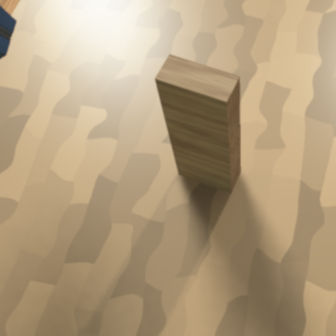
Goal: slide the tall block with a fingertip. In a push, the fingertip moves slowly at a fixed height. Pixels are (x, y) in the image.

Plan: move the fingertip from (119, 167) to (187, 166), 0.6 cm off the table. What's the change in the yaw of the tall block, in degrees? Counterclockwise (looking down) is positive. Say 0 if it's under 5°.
0
